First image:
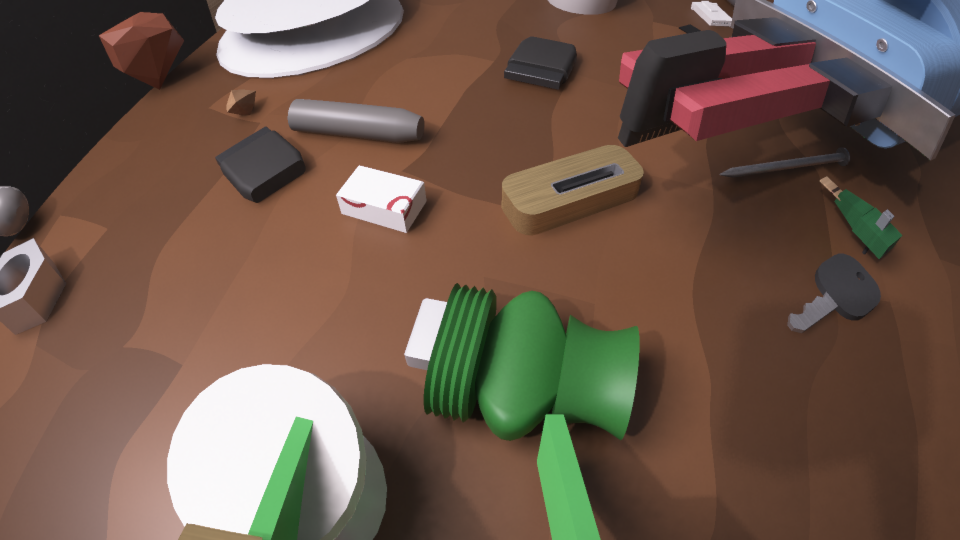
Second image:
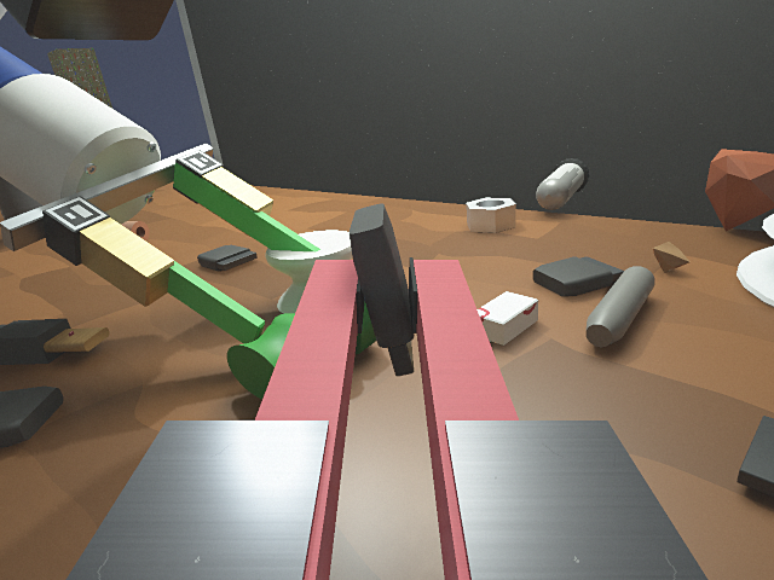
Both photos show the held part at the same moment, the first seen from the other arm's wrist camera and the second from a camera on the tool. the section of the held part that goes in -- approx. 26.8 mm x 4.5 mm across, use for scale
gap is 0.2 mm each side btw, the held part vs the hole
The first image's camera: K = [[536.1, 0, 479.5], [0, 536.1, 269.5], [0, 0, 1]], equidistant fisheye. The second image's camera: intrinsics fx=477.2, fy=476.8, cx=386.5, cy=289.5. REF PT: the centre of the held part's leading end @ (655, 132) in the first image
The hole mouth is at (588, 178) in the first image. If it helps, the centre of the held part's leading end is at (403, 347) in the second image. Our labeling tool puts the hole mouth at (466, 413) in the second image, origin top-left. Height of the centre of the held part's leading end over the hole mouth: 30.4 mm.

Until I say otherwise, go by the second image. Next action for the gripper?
Tilt the held part's top 8° right, pivoting on its bottom. Move the held part 15.8 mm right and 10.9 mm to the far side. Then slide it straight in.
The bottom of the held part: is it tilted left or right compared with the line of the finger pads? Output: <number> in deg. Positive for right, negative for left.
14
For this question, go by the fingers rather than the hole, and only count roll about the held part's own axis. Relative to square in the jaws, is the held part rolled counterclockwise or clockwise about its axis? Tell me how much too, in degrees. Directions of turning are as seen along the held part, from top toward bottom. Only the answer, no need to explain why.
0°
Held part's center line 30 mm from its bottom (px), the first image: (683, 57)
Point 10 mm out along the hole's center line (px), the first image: (592, 157)
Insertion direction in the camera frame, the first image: [0.02, 0.60, 0.80]
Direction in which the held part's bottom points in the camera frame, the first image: [-0.02, 0.48, 0.88]
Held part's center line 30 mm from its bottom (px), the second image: (373, 237)
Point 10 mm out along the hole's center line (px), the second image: (465, 385)
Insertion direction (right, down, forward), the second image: [0.11, 0.91, 0.39]
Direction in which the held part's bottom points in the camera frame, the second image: [0.25, 0.90, 0.36]
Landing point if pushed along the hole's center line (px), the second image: (414, 441)
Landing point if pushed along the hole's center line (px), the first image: (637, 200)
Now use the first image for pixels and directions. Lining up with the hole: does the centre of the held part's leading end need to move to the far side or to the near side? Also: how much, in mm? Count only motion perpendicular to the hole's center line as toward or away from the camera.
Far side, 5.1 mm
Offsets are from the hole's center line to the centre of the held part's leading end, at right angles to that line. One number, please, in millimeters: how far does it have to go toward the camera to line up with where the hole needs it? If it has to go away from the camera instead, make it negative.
-5.1 mm
